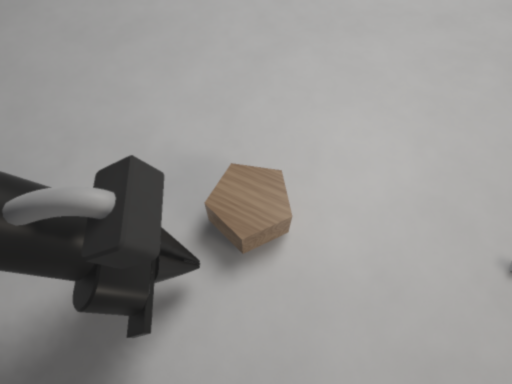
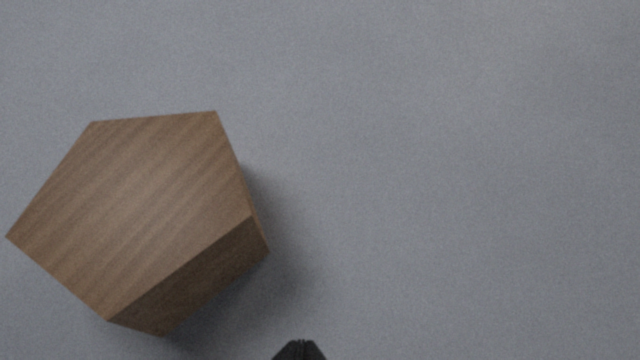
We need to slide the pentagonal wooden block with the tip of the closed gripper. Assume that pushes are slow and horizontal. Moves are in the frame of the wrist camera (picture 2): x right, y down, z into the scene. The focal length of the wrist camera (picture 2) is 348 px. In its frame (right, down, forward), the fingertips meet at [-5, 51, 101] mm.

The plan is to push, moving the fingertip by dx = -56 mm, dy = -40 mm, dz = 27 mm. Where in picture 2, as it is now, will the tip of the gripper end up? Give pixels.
[154, 210]

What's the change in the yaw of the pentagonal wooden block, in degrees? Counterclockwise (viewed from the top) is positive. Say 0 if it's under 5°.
0
